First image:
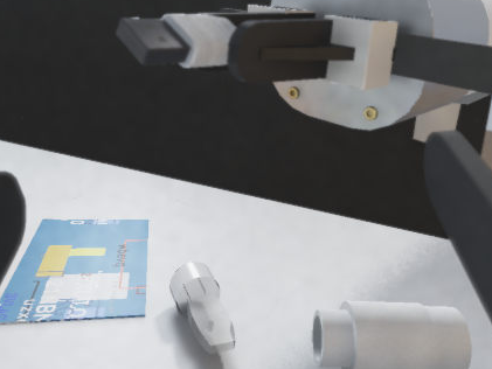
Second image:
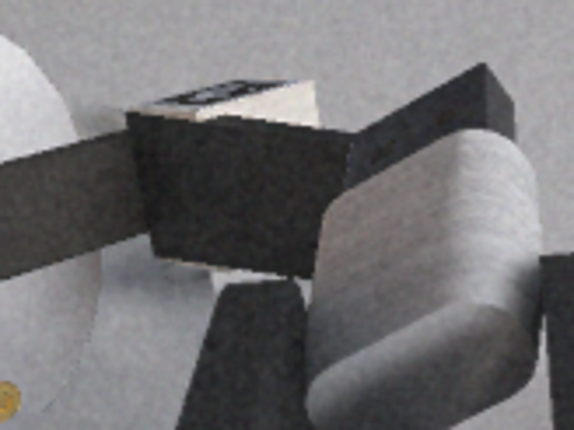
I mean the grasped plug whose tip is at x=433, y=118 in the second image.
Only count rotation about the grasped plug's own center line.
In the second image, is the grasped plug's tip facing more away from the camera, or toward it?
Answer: Away

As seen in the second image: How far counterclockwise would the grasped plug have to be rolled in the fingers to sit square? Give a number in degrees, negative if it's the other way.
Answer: -27

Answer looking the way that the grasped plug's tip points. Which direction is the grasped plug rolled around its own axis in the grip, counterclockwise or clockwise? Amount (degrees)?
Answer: Counterclockwise, 27°

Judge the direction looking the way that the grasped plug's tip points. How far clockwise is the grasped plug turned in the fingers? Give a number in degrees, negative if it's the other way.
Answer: -27

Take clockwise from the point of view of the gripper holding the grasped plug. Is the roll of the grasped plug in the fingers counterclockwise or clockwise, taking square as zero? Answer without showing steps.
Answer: Counterclockwise
